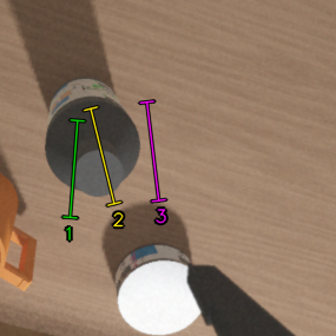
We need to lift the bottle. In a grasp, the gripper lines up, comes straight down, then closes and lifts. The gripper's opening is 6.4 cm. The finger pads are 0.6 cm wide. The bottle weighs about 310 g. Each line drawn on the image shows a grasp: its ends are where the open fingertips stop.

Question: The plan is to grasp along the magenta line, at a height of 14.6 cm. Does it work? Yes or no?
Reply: No
